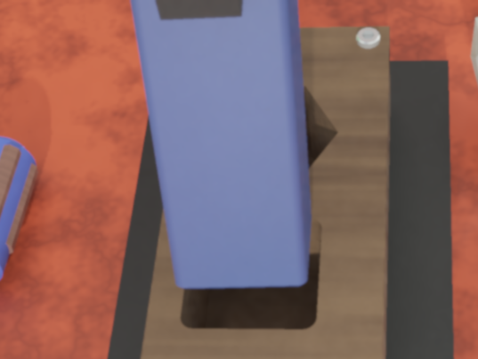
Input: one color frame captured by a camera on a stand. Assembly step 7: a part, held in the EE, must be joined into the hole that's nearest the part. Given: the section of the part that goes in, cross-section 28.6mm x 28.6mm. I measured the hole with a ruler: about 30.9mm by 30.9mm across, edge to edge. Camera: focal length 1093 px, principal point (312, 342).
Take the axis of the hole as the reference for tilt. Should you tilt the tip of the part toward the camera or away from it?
away
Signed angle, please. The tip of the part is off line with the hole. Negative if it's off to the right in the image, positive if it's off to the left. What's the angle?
4°
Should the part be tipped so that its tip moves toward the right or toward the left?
Its tip should move toward the right.
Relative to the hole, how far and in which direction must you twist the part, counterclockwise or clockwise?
Twist it 2° clockwise.
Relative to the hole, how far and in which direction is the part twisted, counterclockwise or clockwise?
It's twisted 2° counterclockwise.
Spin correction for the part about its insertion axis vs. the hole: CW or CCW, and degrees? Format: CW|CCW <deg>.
CW 2
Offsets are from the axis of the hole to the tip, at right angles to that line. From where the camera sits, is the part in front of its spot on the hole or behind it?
behind
